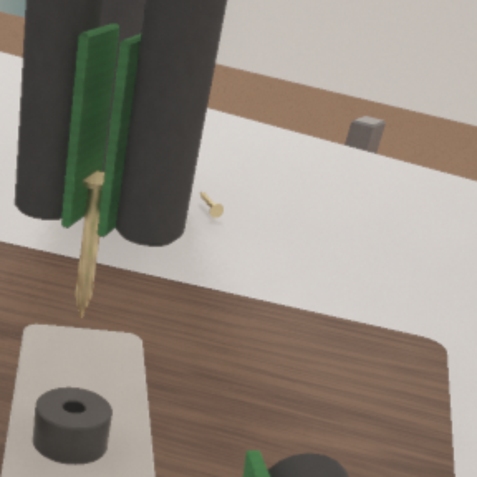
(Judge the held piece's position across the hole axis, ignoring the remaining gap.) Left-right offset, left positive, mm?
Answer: 1 mm

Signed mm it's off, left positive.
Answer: 1 mm
